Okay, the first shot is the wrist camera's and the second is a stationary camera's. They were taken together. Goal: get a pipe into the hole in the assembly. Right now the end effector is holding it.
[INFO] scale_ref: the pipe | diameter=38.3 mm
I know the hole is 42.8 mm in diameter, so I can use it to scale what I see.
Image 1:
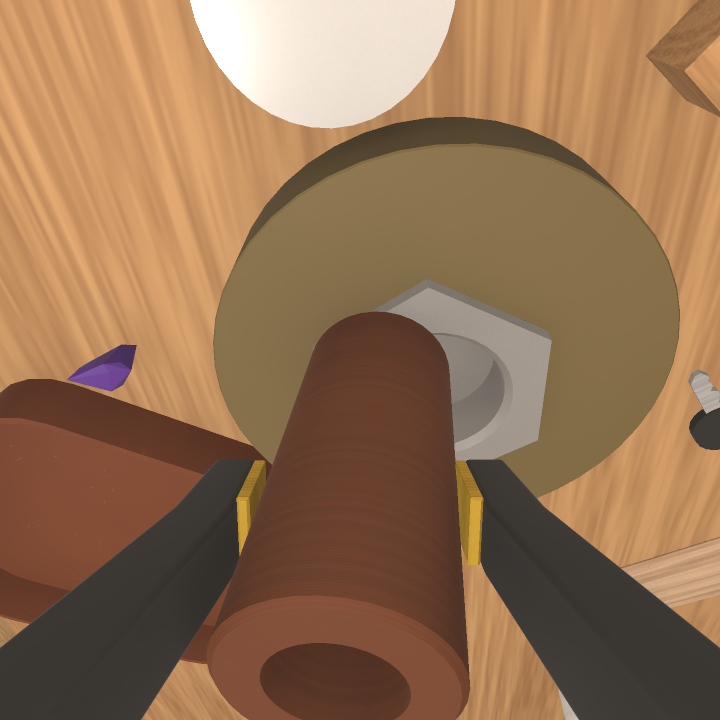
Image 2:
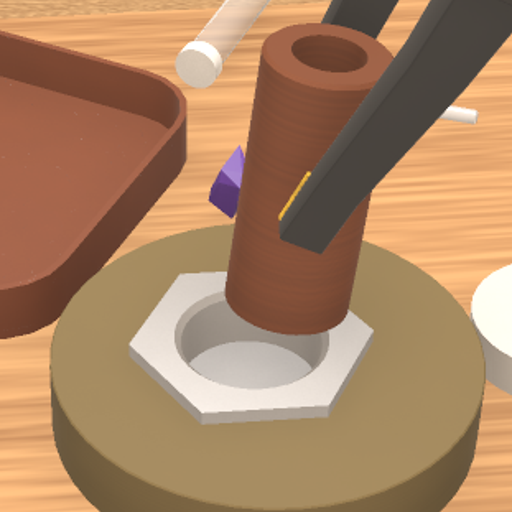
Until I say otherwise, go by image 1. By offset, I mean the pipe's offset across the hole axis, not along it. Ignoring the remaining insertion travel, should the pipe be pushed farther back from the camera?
Yes.
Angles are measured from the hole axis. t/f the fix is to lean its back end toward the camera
false
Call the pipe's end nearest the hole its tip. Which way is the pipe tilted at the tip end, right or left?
Right
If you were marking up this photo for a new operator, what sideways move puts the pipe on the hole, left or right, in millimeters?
Right, 14.1 mm
